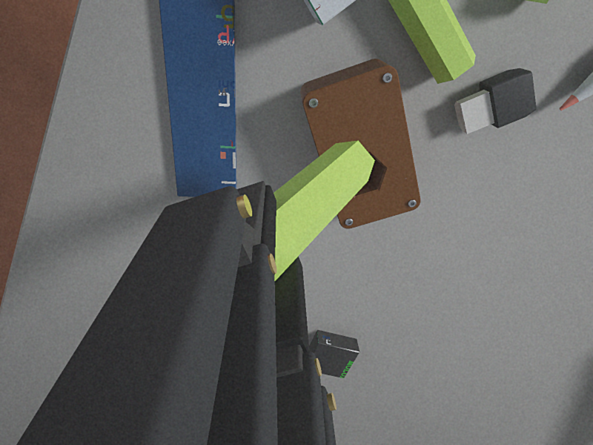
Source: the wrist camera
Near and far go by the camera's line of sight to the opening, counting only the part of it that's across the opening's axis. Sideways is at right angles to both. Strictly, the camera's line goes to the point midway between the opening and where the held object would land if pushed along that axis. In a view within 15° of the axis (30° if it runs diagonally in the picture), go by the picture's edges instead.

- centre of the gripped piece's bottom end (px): (351, 162)
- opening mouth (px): (362, 175)
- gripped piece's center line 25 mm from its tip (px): (325, 186)
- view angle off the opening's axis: 25.4 degrees
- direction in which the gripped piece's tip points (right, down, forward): [0.53, -0.50, 0.69]
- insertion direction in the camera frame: [-0.03, -0.49, 0.87]
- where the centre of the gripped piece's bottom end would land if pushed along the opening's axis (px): (342, 141)
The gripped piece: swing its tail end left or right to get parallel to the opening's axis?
right
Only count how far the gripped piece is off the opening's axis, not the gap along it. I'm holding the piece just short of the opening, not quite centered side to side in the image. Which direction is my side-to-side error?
Leftward.
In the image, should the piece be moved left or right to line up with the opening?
Right
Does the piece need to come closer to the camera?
No.
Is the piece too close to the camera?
Yes.
